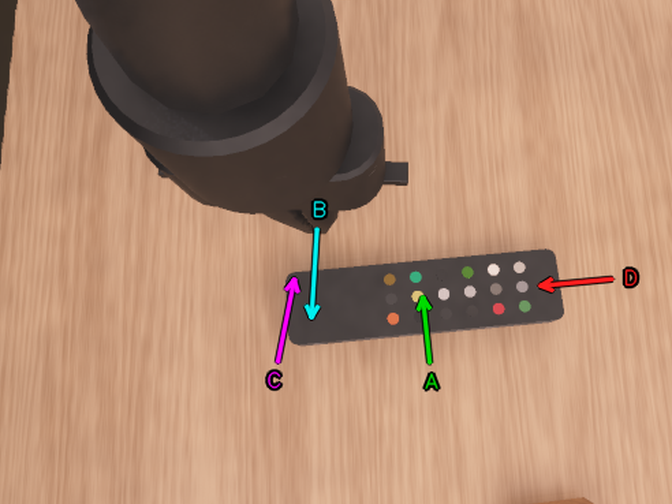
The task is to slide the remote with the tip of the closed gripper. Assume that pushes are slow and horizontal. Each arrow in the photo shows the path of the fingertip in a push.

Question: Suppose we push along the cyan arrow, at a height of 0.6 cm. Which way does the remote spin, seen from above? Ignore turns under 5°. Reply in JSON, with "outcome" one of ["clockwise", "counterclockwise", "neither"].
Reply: {"outcome": "counterclockwise"}

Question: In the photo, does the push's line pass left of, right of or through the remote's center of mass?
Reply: Left of it

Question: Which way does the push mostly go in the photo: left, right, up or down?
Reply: down

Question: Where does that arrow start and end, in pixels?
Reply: From (317, 229) to (311, 317)
